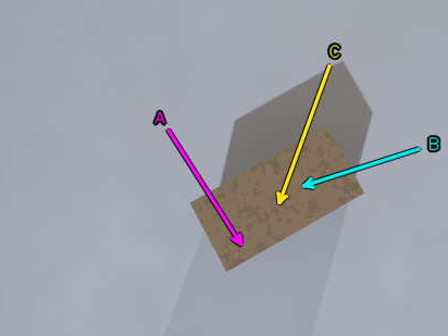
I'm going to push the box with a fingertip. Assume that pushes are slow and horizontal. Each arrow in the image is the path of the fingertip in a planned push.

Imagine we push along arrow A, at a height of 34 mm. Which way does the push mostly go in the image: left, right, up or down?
down

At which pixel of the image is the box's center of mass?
[282, 193]

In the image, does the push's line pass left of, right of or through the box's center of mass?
Left of it

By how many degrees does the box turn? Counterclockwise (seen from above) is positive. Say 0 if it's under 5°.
51
